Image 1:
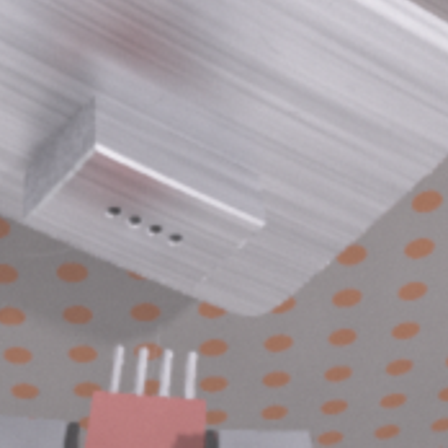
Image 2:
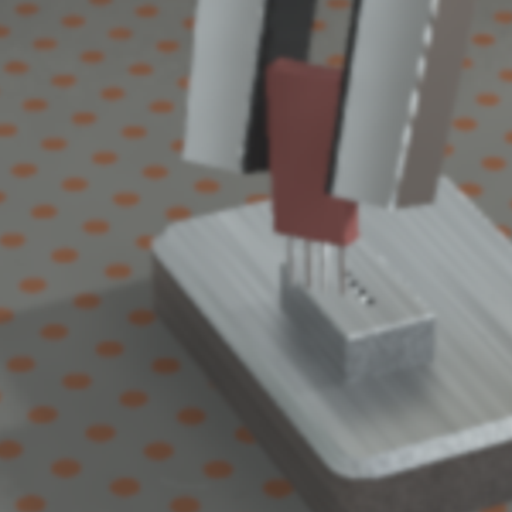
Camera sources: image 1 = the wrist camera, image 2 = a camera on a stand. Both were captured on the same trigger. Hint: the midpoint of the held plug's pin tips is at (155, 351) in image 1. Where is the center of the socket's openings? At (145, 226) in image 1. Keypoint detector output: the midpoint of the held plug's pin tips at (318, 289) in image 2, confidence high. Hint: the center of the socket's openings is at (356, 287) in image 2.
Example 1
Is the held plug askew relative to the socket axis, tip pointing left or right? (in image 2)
Right
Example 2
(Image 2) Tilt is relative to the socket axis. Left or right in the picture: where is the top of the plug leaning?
Left
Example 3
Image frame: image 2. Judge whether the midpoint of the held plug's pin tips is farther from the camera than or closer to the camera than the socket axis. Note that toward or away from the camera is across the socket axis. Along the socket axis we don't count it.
Closer
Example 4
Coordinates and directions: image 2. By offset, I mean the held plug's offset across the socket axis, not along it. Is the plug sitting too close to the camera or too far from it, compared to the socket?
Too close
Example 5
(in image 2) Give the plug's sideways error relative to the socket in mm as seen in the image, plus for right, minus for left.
-5.2 mm
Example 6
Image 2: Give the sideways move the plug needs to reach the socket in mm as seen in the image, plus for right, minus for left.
+5.2 mm
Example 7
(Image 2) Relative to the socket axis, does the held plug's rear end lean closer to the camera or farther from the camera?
Farther
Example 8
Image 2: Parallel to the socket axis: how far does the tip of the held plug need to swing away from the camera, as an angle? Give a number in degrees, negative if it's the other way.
9
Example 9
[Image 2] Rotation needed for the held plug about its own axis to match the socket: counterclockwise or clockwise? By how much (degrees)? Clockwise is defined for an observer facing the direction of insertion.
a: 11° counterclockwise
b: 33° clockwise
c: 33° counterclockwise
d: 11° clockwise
b
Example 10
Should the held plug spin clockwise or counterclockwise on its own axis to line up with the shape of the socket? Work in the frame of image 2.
Clockwise
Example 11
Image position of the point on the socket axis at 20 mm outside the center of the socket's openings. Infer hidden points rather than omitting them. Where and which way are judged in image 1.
(153, 384)
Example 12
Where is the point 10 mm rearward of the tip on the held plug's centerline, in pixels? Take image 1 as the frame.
(147, 422)
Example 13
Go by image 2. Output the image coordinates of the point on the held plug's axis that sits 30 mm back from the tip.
(310, 77)
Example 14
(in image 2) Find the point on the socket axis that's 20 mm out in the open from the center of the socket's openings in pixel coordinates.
(359, 162)
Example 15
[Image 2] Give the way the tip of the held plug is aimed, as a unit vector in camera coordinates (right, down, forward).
[0.02, 0.92, 0.39]
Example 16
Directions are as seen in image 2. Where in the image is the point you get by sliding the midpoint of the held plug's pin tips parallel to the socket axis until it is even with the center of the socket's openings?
(317, 332)
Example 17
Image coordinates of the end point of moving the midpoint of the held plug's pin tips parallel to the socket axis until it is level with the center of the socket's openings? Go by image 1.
(152, 301)
